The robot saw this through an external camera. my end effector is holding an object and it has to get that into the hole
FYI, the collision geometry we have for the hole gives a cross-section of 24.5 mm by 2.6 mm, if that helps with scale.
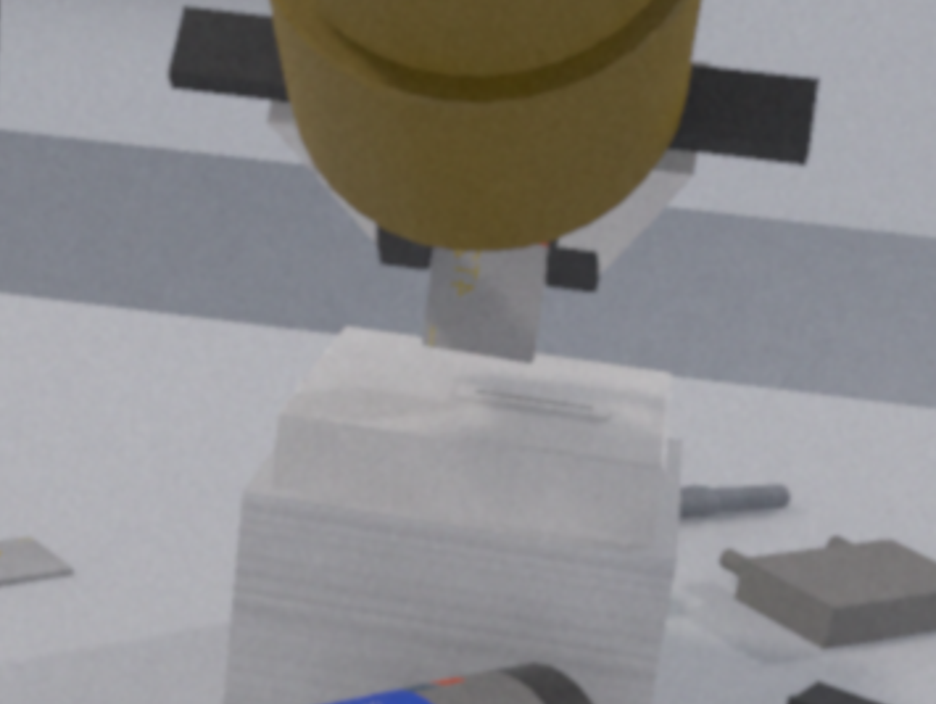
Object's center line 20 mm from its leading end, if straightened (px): (489, 261)
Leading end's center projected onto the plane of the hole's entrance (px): (473, 384)

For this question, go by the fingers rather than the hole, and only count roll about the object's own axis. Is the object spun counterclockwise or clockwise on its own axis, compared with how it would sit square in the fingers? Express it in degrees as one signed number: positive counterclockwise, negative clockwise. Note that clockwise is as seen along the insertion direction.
-6

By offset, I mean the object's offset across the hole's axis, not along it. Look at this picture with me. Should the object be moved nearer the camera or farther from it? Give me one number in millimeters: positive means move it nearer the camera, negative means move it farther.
+5.8 mm

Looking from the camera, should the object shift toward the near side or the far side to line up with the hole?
Near side
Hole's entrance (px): (534, 399)

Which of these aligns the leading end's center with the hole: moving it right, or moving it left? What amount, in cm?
Right, 1.30 cm

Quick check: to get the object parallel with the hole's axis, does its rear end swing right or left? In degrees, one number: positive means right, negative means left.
0
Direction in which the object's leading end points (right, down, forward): [-0.09, 0.94, 0.34]
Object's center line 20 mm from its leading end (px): (489, 261)
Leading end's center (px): (477, 354)
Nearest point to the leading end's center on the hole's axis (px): (538, 369)
